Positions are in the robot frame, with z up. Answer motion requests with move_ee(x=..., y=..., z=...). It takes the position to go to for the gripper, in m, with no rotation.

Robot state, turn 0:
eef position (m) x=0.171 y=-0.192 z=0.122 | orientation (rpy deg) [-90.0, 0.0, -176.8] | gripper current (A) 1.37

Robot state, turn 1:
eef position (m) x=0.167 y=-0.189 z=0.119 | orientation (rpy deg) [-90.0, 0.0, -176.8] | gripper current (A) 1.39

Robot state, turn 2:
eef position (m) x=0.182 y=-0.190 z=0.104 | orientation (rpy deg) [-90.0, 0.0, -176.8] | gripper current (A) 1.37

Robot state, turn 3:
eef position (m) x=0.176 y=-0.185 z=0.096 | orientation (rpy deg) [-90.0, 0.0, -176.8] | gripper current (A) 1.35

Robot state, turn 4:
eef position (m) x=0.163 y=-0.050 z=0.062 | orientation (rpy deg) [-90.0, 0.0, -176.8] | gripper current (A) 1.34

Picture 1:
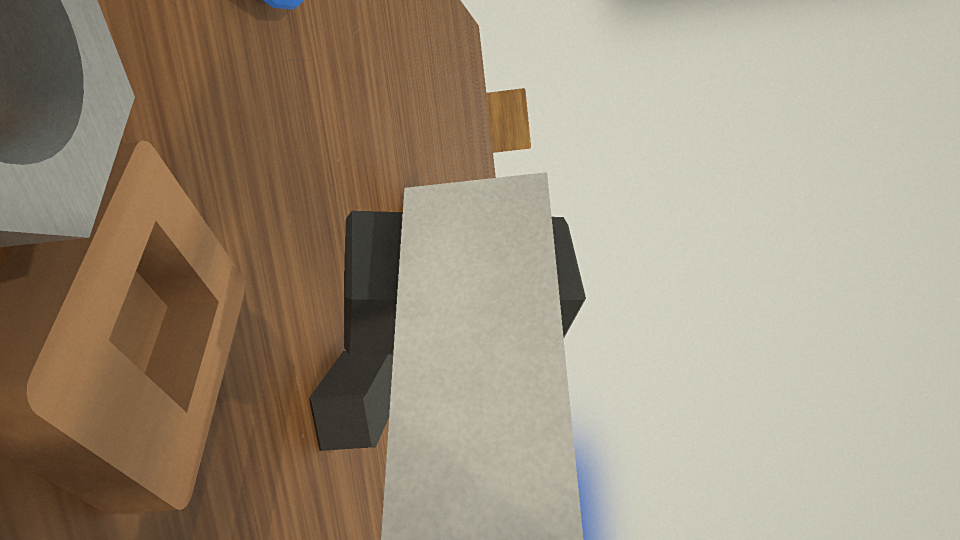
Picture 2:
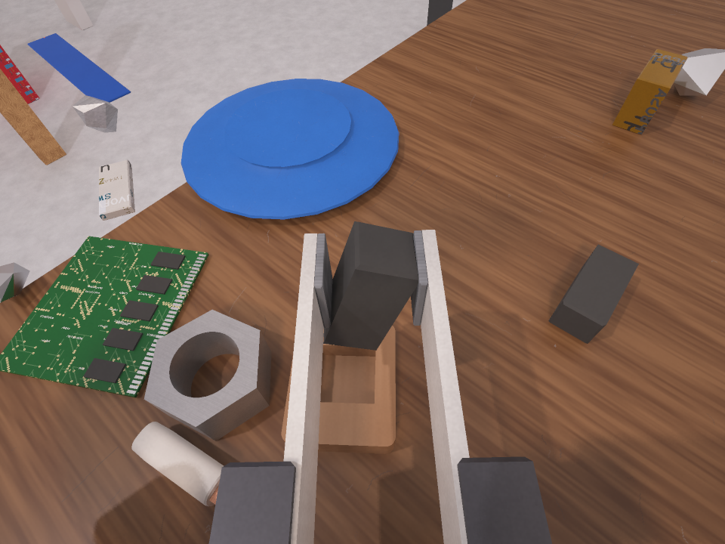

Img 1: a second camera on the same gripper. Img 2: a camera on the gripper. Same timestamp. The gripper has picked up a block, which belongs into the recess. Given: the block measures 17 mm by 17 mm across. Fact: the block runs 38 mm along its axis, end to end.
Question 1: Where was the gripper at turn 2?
x=0.182 y=-0.190 z=0.104
